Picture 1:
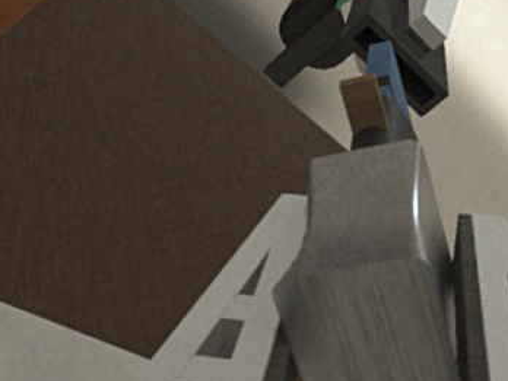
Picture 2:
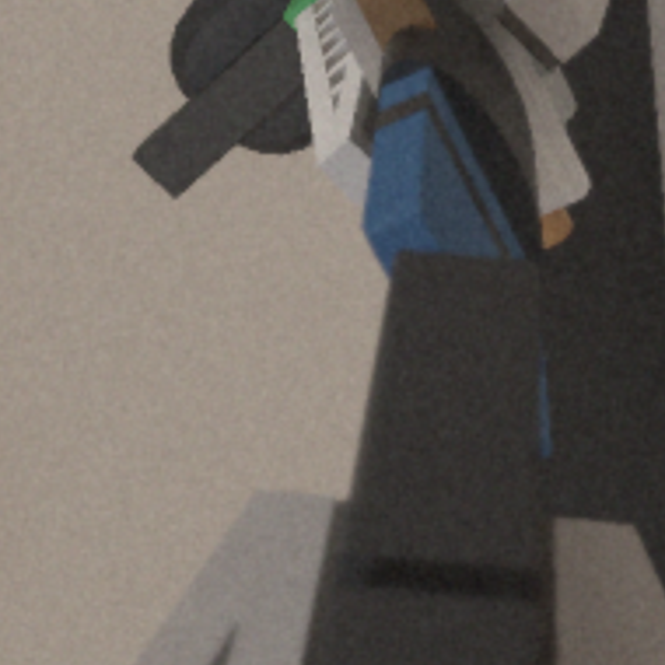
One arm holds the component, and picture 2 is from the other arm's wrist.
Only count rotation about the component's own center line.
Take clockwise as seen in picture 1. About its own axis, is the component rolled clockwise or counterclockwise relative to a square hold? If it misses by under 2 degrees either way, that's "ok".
Counterclockwise
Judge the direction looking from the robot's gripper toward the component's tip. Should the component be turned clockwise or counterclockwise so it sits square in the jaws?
Clockwise
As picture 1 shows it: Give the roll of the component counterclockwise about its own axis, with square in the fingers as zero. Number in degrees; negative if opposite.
+18
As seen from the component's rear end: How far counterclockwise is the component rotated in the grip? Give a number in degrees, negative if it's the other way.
+18
